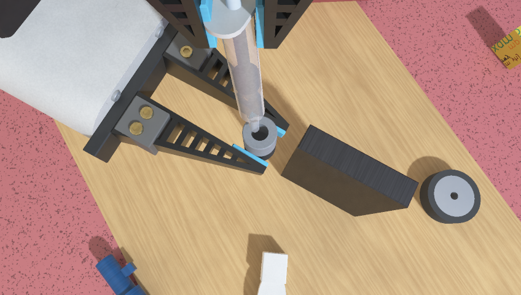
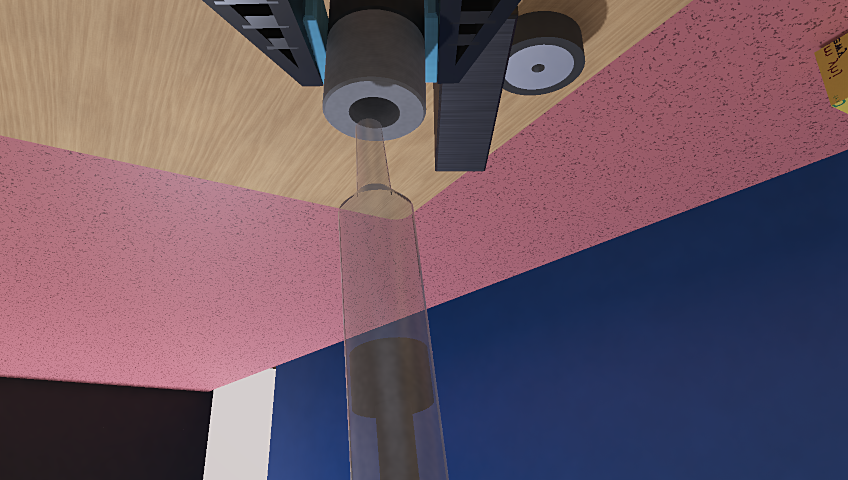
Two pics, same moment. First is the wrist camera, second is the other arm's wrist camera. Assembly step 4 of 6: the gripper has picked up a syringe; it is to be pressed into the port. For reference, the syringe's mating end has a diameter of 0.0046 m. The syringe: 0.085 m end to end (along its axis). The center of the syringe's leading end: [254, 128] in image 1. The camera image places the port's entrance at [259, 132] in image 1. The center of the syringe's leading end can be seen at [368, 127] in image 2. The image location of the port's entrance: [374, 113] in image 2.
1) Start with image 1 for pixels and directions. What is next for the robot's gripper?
Swing the syringe's rear end 3 degrees to the right and 9 degrees nearer to the camera, pivoting on its leading end. Move the syringe 2.1 mm to the right. Then guide it straight in.
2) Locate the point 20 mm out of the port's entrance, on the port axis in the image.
[259, 116]
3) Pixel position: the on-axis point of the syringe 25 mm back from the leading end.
[249, 97]
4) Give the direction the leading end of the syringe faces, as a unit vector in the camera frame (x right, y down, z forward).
[0.06, 0.40, 0.91]
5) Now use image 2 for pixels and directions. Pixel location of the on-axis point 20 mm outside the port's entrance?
[371, 234]
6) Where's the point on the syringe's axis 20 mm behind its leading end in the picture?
[379, 246]
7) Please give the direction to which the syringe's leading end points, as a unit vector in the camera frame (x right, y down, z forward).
[-0.11, -0.84, 0.53]
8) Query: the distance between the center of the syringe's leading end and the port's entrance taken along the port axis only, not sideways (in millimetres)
4.1 mm
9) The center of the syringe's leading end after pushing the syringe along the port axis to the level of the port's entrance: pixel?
[369, 104]
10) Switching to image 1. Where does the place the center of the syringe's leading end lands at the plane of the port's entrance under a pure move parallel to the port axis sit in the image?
[254, 131]
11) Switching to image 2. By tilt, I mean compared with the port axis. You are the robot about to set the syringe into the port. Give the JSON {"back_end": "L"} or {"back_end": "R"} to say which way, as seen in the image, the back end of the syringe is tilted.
{"back_end": "R"}
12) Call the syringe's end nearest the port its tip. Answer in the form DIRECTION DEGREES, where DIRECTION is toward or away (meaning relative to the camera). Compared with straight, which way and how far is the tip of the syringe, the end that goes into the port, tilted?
away 8
